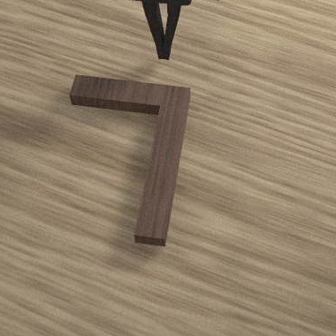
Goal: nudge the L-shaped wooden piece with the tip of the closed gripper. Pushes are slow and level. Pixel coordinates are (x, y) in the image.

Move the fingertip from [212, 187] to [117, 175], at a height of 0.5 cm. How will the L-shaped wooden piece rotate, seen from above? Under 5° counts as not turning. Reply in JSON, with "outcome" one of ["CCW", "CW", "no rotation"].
{"outcome": "CW"}
